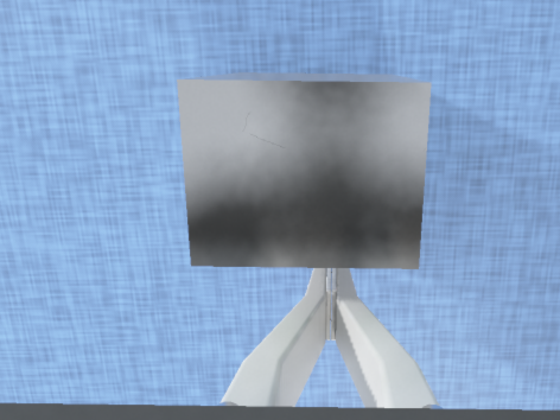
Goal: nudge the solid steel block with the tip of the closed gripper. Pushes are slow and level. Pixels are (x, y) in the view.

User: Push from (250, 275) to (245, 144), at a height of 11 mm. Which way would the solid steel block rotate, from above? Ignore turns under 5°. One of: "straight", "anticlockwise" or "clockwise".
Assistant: clockwise

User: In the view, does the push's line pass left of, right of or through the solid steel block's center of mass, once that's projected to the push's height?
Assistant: Left of it

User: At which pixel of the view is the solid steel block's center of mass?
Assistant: (311, 151)

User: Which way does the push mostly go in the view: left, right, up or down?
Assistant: up
